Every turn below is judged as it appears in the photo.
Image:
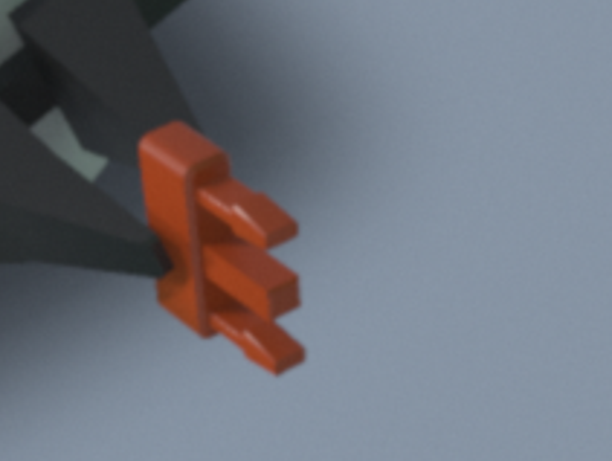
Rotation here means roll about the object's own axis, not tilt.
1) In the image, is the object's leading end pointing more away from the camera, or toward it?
Toward
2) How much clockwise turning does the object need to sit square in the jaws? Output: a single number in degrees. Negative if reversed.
-19
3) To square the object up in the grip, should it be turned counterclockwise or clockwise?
Counterclockwise
